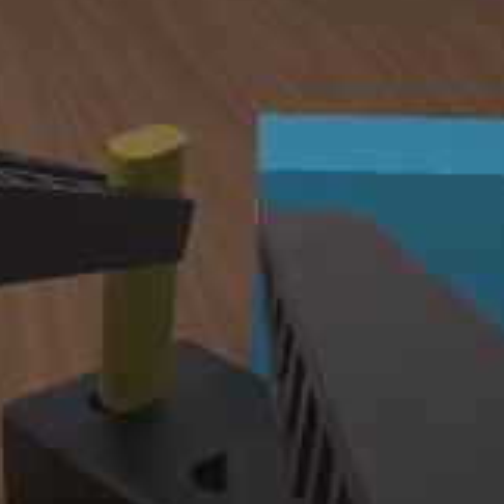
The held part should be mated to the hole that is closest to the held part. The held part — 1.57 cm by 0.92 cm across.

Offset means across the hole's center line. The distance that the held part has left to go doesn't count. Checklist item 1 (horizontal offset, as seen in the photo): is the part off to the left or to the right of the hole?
Right

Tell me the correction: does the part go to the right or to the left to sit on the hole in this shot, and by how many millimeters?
To the left, 2.0 millimeters

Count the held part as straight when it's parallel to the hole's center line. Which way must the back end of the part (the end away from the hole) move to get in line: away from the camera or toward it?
Away from the camera

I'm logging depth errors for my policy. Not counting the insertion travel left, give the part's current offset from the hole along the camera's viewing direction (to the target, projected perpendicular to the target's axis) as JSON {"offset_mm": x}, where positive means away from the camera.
{"offset_mm": -2.8}

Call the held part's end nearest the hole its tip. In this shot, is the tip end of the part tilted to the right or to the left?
It's tilted to the left.
